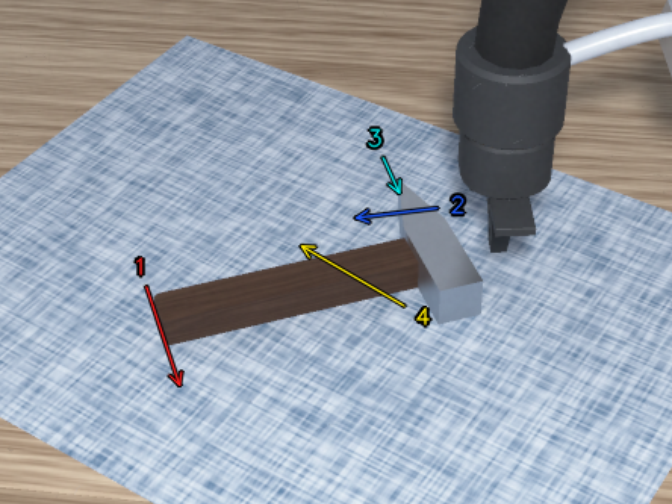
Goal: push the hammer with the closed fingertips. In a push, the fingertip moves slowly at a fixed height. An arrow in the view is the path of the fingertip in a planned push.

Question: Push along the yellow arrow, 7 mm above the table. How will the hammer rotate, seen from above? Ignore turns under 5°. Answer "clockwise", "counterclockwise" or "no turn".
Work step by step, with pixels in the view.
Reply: The push goes from [404, 305] to [301, 246].
In the view, it goes mostly left.
The center of mass is at [421, 260]. Projected to the push's height, it's at [420, 268].
The push's line passes below the center of mass.
Pushing left, below the center of mass, turns it clockwise.
Answer: clockwise
